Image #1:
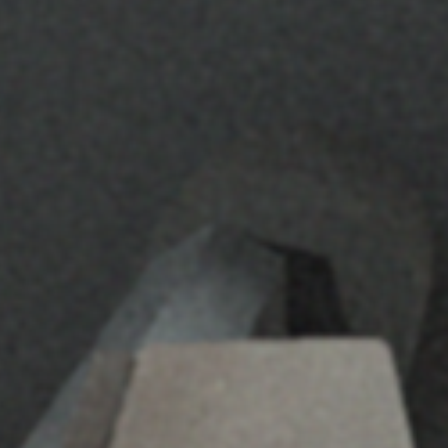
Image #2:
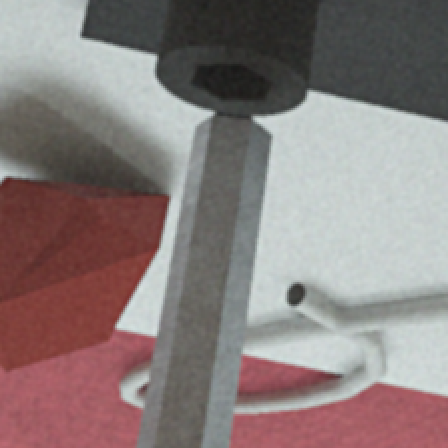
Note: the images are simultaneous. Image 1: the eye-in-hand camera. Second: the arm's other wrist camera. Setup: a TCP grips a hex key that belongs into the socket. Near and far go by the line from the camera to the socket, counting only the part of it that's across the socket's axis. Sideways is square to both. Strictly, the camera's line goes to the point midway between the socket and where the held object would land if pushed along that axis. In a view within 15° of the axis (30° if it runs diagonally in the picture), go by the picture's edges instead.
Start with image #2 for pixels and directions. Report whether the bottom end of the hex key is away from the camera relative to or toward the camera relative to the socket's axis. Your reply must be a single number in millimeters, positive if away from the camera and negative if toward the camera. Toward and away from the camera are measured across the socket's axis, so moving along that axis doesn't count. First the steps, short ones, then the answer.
Image #2: tip at (234, 126), socket at (230, 83)
Image #1: tip at (220, 295), socket at (272, 317)
Let g be the gap along the axis, d the offset away from image #2's camera, and s the offset to the right in image #2
s ≈ 1.1 mm
In image #2 it looks 4.1 mm out along the axis: 0.91 g + 0.43 d = 4.1
In image #1 it looks -0.1 mm out along the axis: 0.35 g - 0.64 d + 0.68 s = -0.1
Solving: g = 3.1 mm, d = 3.0 mm
Answer: 3.0

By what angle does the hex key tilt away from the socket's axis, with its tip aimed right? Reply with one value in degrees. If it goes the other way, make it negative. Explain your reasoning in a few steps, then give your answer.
Tip at (234, 126)
20 mm back along its center line: (200, 338)
If it were straight, that would be at (199, 337)
The difference has a component of 0.7 px right
At about 11.24 px/mm, that's 0.7 / 11.24 = 0.1 mm
Its tail end leans asin(0.1 / 20) = 0° that way
Answer: 0

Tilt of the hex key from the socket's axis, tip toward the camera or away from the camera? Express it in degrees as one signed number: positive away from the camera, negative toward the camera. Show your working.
Tip at (234, 126)
20 mm back along its center line: (200, 338)
If it were straight, that would be at (199, 337)
The difference has a component of 0.9 px away from the camera
At about 2.92 px/mm, that's 0.9 / 2.92 = 0.3 mm
Its tail end leans asin(0.3 / 20) = 1° that way, so its tip points toward the camera
Answer: -1

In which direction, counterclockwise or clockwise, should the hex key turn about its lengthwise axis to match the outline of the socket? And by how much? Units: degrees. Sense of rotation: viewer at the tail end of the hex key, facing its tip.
Counterclockwise, 15 degrees
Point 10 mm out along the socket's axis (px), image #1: (241, 391)
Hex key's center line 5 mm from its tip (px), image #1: (201, 328)
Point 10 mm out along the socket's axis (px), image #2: (214, 180)
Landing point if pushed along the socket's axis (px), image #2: (239, 97)
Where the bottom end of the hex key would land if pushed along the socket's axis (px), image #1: (230, 274)
